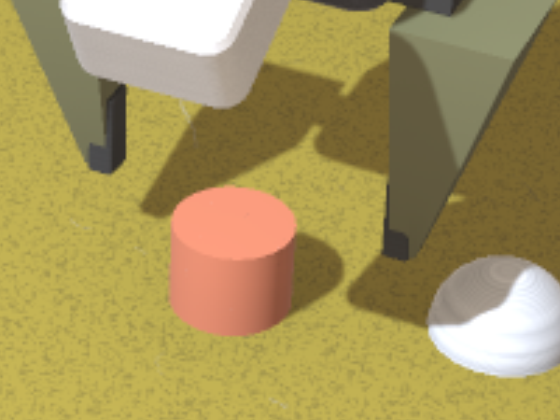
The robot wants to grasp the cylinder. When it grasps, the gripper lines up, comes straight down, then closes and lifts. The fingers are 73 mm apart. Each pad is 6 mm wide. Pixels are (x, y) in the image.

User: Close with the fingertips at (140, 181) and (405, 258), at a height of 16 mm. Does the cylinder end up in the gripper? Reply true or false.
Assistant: false
